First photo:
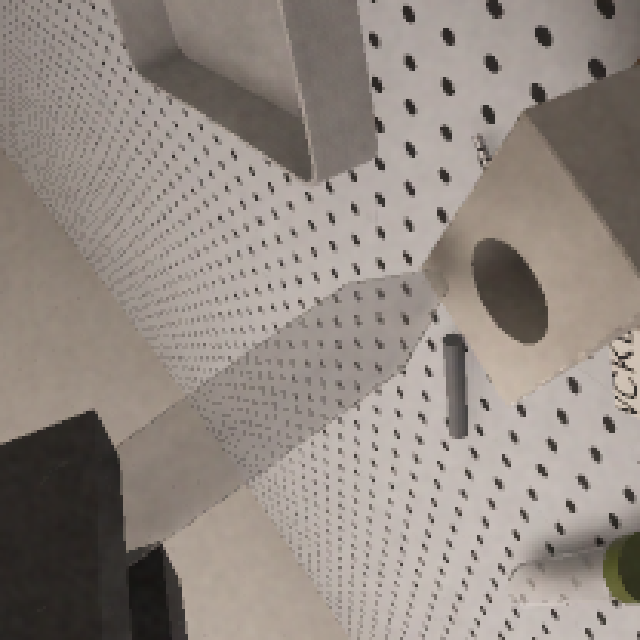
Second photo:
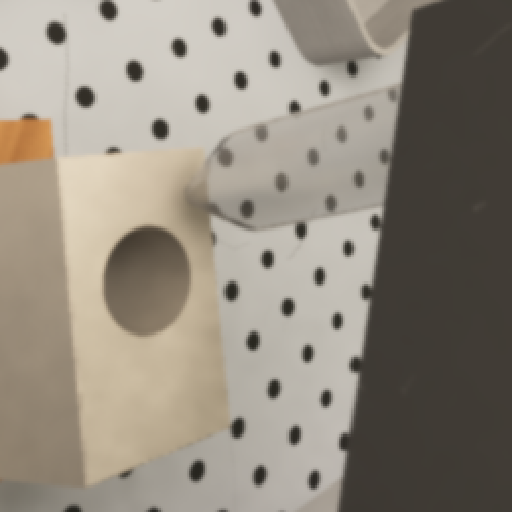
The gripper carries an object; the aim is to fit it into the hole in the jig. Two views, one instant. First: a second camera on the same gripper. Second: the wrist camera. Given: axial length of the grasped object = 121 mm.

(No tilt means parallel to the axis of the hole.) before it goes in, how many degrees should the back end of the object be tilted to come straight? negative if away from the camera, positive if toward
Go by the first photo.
+4°

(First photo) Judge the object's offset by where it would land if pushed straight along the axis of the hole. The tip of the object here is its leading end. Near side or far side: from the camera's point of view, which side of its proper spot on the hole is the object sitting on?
Far side

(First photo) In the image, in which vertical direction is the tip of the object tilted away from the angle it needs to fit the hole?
Up

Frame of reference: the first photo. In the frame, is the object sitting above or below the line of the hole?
Above

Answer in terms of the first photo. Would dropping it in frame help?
Yes

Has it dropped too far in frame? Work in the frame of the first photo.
No
